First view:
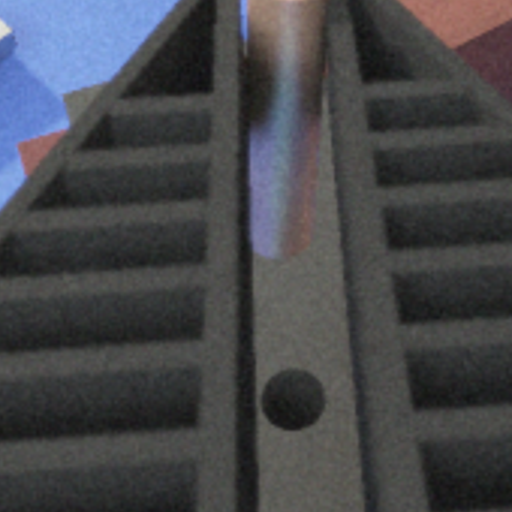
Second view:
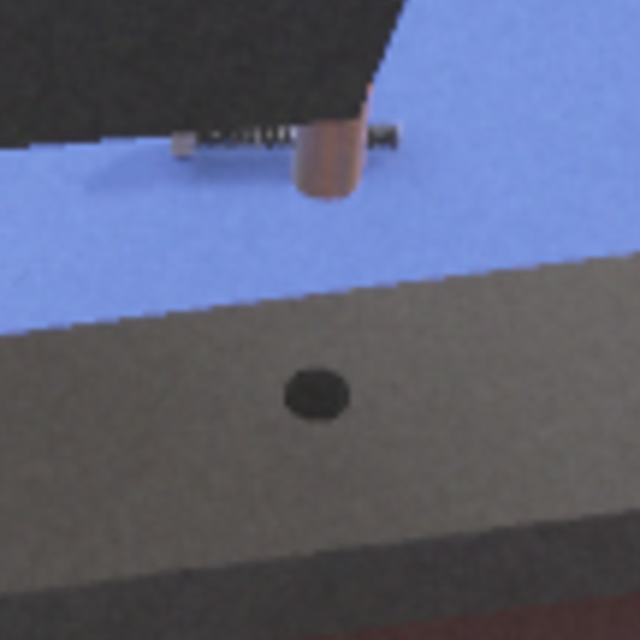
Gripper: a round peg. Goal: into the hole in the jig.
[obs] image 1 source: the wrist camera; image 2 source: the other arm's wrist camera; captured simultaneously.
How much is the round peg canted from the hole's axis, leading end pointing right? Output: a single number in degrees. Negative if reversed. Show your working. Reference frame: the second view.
Leading end at [325, 173]
10 mm back along its center line: [332, 101]
If it were straight, that would be at [329, 96]
The difference has a component of 3.5 px right
At about 11.04 px/mm, that's 3.5 / 11.04 = 0.3 mm
Its top leans asin(0.3 / 10) = 2° that way, so its leading end points left
Answer: -2
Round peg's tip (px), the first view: [279, 229]
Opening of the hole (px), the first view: [293, 399]
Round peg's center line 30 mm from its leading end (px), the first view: [287, 13]
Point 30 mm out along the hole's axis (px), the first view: [283, 253]
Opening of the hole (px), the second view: [316, 394]
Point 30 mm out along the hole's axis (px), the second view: [325, 207]
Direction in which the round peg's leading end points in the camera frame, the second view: [0.02, 0.53, 0.85]
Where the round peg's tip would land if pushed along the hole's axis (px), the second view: [315, 392]
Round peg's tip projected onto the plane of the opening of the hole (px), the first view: [291, 401]
